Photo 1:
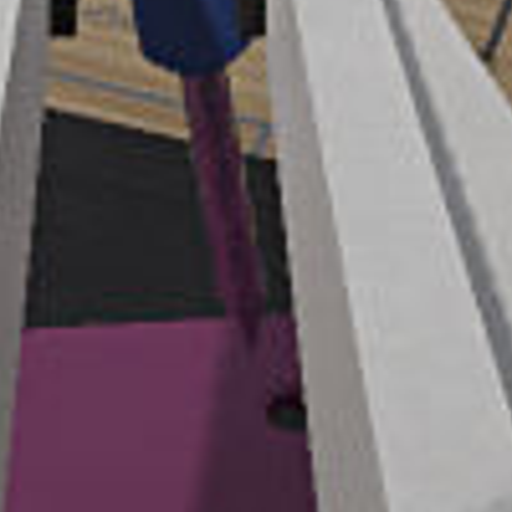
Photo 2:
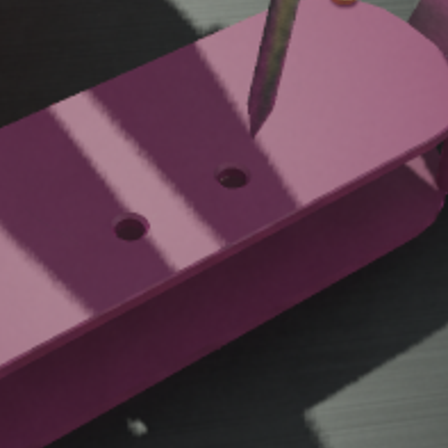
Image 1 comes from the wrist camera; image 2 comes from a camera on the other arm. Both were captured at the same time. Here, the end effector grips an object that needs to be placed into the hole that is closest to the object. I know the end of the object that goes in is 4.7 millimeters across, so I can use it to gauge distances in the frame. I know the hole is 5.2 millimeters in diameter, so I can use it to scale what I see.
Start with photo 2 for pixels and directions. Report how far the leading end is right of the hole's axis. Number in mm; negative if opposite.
3.1
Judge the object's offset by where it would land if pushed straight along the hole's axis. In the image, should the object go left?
Yes
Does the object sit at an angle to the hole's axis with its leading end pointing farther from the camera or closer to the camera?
Closer
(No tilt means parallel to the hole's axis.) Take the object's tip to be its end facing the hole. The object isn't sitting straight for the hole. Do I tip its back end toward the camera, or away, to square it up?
Toward
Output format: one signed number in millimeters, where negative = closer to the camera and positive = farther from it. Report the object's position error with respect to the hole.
2.7
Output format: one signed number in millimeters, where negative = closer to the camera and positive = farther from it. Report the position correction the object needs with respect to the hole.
-2.7
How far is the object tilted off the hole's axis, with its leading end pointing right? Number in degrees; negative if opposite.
-7
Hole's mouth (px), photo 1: (291, 405)
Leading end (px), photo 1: (252, 348)
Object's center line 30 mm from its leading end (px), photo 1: (206, 88)
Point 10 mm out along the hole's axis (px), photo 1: (293, 321)
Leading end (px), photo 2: (252, 136)
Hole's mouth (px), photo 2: (232, 175)
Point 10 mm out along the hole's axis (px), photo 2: (235, 133)
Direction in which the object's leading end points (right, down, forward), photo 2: [-0.16, 0.79, 0.59]
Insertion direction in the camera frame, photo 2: [-0.04, 0.74, 0.67]
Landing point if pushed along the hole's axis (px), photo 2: (250, 165)
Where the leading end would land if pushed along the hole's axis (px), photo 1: (251, 408)
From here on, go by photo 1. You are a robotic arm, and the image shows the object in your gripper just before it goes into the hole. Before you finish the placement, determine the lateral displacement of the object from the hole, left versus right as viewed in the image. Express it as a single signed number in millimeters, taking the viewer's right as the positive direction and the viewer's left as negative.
-4.0 mm
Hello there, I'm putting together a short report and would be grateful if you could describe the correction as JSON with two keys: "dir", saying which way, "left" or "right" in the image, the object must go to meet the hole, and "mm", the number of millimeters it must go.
{"dir": "right", "mm": 4.0}
